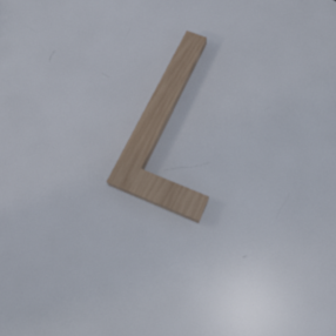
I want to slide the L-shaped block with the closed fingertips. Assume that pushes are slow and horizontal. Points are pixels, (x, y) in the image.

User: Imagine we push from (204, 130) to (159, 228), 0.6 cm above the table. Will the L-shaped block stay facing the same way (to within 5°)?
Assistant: No.
